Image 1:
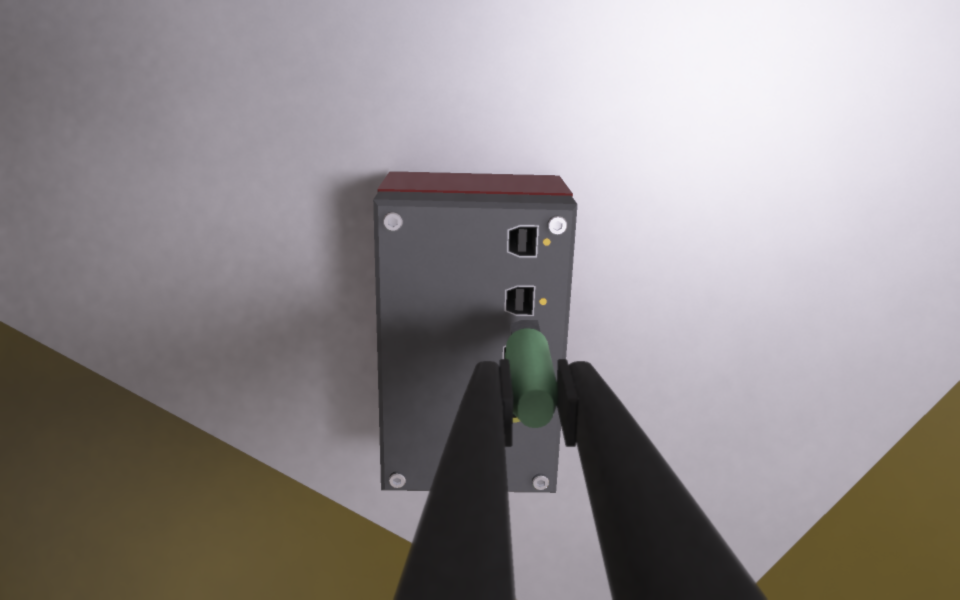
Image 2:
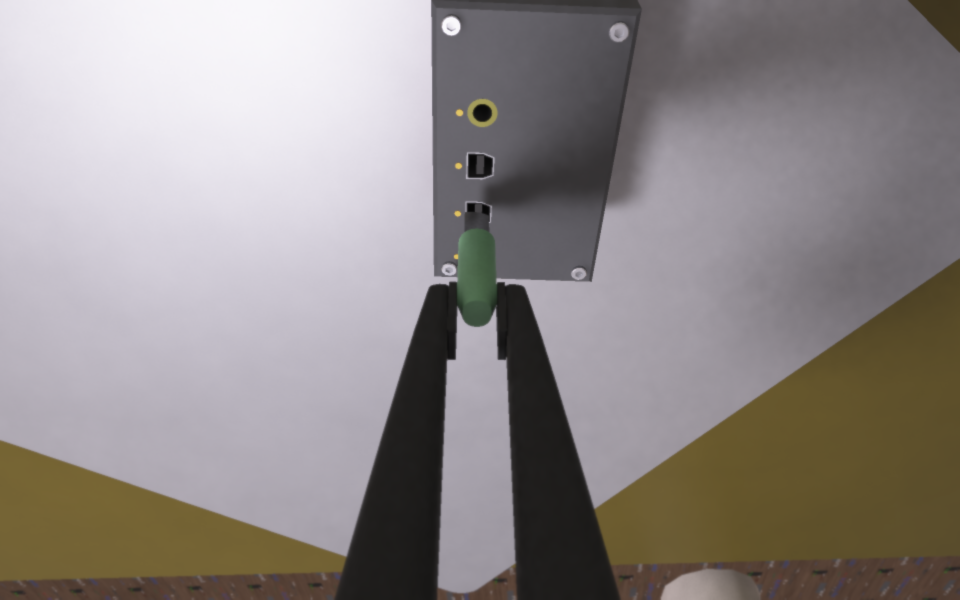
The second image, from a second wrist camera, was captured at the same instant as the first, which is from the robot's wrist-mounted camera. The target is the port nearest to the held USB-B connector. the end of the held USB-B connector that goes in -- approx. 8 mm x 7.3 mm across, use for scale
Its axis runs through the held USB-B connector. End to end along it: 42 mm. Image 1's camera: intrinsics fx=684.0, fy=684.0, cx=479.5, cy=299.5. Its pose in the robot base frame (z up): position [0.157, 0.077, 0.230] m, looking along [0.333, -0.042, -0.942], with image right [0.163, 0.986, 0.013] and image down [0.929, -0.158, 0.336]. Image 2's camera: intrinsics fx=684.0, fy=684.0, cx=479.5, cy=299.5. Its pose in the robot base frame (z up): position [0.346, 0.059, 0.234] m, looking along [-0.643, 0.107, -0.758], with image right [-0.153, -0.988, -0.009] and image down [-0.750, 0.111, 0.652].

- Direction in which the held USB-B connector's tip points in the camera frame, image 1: [0.00, -0.34, 0.94]
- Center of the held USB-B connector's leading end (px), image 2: (476, 222)
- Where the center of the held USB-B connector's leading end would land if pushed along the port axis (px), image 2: (477, 200)
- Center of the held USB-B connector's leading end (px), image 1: (523, 333)
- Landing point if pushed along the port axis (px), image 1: (520, 316)
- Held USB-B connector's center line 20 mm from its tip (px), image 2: (476, 262)
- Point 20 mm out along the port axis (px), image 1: (525, 326)
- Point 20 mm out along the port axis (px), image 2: (477, 250)
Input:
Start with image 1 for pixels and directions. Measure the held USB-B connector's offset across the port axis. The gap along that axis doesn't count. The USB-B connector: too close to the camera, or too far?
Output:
Too far
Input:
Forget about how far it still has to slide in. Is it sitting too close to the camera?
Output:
No
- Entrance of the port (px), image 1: (519, 300)
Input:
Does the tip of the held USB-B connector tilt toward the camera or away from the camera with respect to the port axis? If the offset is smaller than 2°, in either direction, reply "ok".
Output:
ok
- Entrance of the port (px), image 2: (478, 213)
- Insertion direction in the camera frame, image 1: [-0.01, -0.34, 0.94]
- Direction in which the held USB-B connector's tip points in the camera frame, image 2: [0.00, -0.65, 0.76]
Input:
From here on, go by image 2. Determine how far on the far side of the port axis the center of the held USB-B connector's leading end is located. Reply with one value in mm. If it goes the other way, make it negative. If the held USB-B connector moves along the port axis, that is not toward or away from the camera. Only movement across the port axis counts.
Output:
-5
